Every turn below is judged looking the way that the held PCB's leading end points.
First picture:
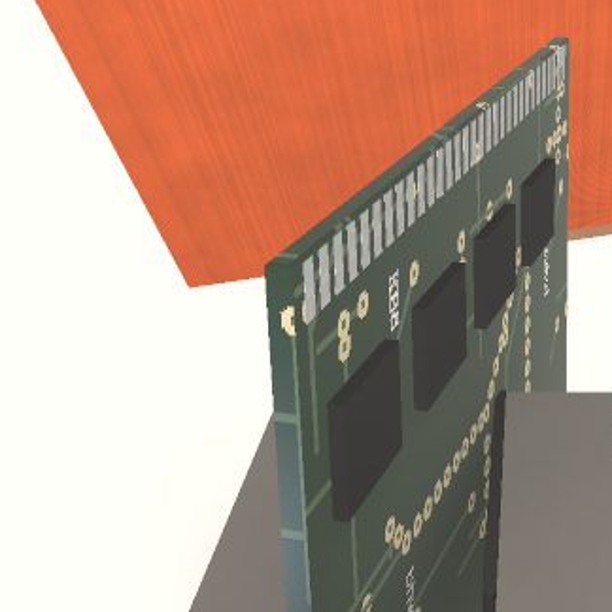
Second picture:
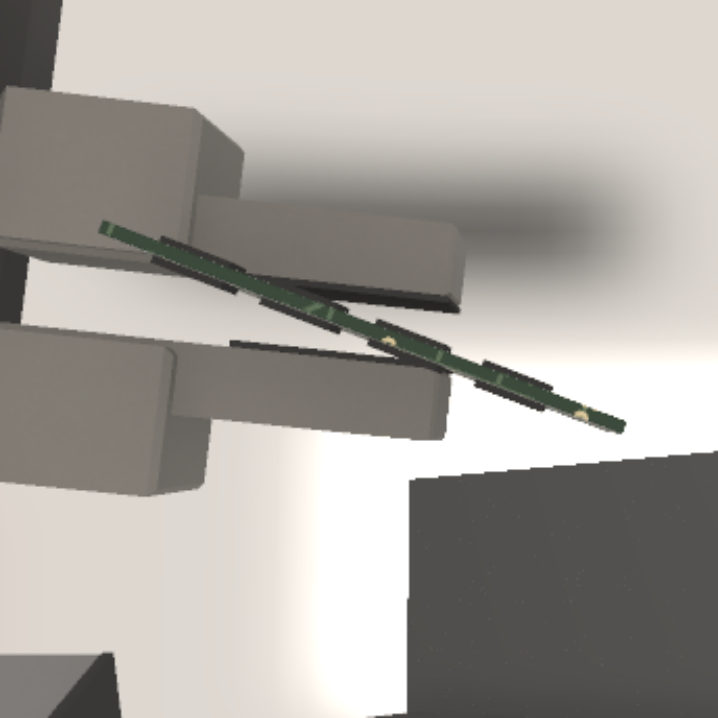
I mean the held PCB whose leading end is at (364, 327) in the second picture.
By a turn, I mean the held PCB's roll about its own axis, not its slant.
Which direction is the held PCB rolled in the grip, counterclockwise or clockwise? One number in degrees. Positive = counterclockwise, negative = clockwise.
15
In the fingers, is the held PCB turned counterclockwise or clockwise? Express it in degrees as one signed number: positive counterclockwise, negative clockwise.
15
